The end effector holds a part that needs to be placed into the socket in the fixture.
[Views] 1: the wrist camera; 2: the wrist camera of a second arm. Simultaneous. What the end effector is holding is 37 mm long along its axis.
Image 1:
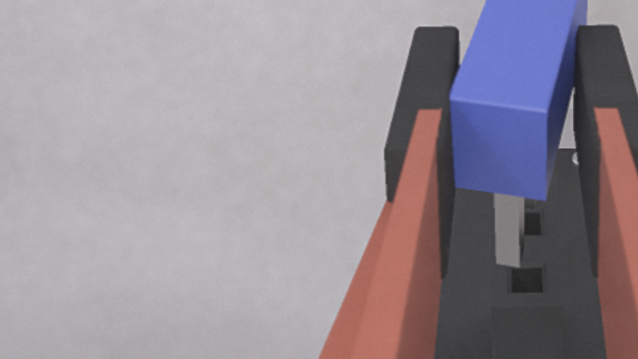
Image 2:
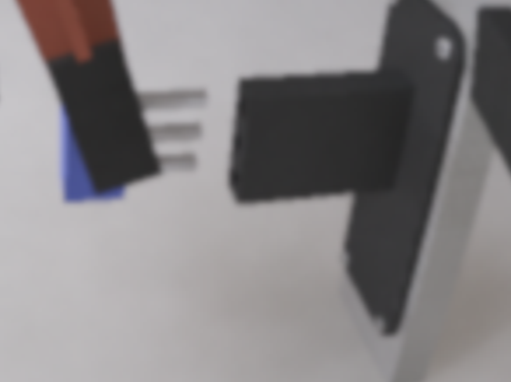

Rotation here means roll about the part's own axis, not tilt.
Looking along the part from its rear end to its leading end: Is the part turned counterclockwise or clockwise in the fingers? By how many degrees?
clockwise, 12°
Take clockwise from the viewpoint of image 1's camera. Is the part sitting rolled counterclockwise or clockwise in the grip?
clockwise
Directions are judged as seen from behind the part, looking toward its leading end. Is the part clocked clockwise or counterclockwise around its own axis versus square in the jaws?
clockwise
